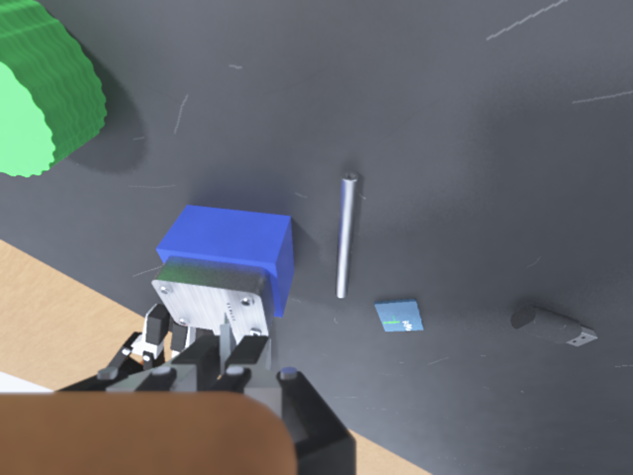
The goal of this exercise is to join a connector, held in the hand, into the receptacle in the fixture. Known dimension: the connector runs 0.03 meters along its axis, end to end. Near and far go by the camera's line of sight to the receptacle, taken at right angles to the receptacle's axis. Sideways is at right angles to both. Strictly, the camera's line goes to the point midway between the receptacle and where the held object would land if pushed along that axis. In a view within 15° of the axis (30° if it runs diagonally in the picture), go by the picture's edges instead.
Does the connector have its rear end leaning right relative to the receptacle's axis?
Yes
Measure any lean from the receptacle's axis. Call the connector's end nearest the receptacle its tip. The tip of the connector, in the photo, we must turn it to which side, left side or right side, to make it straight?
right
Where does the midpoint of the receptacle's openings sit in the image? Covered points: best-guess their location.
(231, 312)
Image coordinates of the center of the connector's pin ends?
(228, 320)
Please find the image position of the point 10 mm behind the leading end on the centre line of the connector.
(228, 342)
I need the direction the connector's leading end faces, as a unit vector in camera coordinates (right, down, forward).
[-0.23, -0.71, 0.67]
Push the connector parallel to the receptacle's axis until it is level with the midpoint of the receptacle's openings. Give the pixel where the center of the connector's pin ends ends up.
(231, 312)
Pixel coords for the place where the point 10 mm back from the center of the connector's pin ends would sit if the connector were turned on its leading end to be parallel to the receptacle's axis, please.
(219, 342)
